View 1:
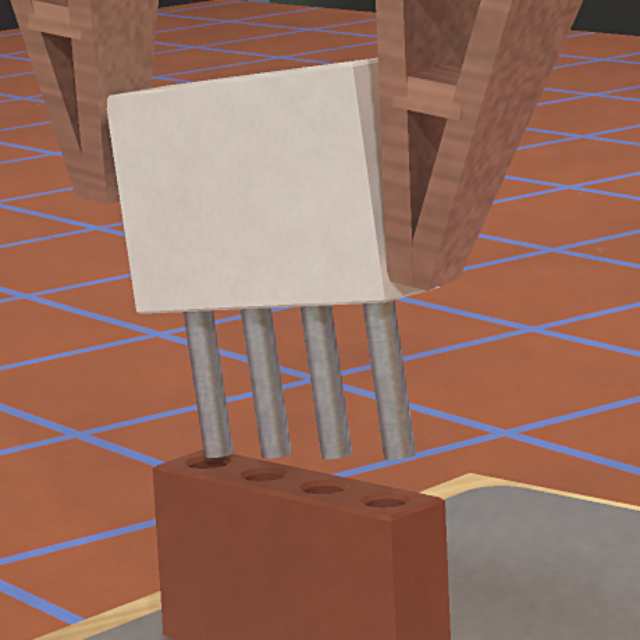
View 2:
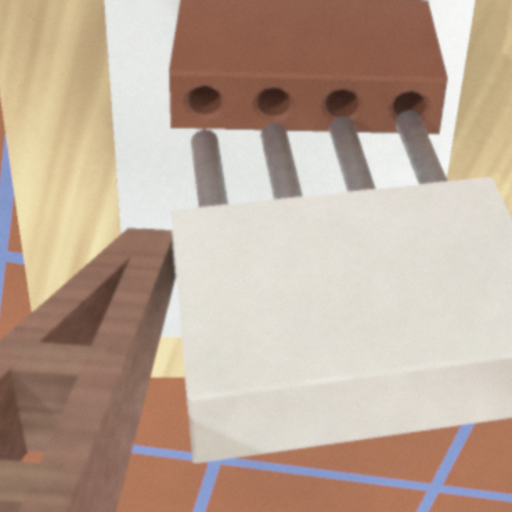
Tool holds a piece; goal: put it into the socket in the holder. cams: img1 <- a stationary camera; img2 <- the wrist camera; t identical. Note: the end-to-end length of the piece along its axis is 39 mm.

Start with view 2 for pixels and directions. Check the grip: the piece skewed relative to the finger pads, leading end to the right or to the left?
left
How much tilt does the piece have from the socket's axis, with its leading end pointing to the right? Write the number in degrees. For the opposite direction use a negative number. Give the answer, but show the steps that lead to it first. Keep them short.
Leading end at [307, 130]
30 mm back along its center line: [361, 327]
If it were straight, that would be at [316, 323]
The difference has a component of 45.7 px to the right
At about 10.84 px/mm, that's 45.7 / 10.84 = 4.2 mm
Its tail end leans asin(4.2 / 30) = 8° that way, so its leading end points to the left
=> -8
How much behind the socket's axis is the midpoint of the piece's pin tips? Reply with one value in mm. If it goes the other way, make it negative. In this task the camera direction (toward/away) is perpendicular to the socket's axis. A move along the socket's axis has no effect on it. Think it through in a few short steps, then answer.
View 2: leading end at [307, 130], socket at [308, 105]
View 1: leading end at [306, 455], socket at [293, 480]
Let g be the gap along the axis, d the offset away from view 2's camera, and s the offset to the right in view 2
s ≈ -0.1 mm
In view 2 it looks 2.9 mm out along the axis: 0.57 g + 0.82 d = 2.9
In view 1 it looks 2.5 mm out along the axis: 0.96 g + 0.23 d + 0.18 s = 2.5
Solving: g = 2.1 mm, d = 2.1 mm
=> 2.1
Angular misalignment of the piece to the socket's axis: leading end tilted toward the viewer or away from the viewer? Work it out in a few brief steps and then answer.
If it were straight, the piece would be seen about 36° from end-on
It's seen about 39° from end-on
Its tail end leans 39 - 36 = 3° away from the viewer, so its leading end points toward the viewer
=> toward
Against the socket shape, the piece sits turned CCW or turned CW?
CCW
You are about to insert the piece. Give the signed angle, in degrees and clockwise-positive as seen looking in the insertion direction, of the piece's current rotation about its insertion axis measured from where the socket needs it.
-2°
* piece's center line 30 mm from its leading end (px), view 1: [265, 163]
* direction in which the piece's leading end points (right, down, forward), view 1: [0.15, 0.98, 0.10]
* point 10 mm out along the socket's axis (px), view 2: [310, 157]
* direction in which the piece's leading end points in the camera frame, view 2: [-0.18, -0.58, 0.79]
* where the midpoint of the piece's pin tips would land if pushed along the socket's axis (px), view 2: [307, 120]
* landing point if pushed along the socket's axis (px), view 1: [307, 475]
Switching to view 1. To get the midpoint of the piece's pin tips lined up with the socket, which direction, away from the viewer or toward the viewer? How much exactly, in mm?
toward, 1.6 mm
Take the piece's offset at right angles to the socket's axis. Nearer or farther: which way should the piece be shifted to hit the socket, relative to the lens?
Nearer
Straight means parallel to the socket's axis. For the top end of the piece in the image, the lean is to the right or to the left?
left
